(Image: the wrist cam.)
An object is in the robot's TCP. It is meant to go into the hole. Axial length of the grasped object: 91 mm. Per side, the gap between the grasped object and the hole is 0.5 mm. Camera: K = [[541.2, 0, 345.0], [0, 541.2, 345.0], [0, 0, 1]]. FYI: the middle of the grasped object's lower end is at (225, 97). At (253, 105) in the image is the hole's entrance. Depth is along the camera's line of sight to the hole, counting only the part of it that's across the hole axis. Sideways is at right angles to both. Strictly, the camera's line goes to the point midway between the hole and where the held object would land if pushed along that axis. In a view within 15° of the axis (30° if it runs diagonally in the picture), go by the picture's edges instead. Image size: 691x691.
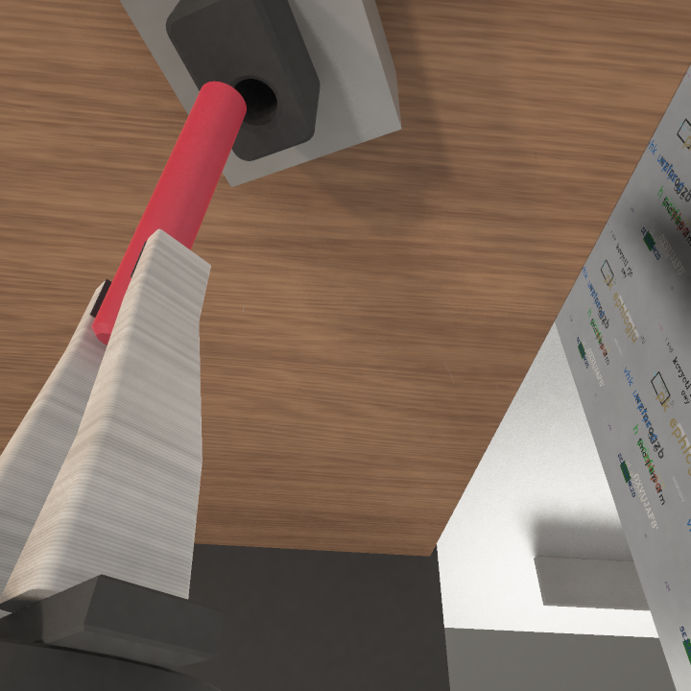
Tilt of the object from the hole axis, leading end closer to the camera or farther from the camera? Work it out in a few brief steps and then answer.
If it were straight, the object would be seen about 27° from end-on
It's seen about 47° from end-on
Its back end leans 47 - 27 = 20° farther from the camera, so its leading end points closer to the camera
Final answer: closer

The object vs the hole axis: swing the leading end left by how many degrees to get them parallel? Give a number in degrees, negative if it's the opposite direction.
2

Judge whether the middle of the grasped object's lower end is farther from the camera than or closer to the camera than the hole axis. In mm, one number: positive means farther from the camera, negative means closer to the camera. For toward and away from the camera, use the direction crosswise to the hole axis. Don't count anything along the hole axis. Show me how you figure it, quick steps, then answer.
Leading end at (225, 97), hole at (253, 105)
Gap along the axis ≈ 9.2 mm
Pushed straight in, it lands at (229, 85)
Its miss has a component of 7.4 px closer to the camera
Scale that way ≈ 2.78 px/mm
Offset = 7.4 / 2.78 = 2.7 mm
Final answer: -2.7

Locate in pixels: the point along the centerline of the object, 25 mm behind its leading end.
(200, 154)

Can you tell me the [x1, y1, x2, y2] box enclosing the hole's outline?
[229, 81, 276, 128]
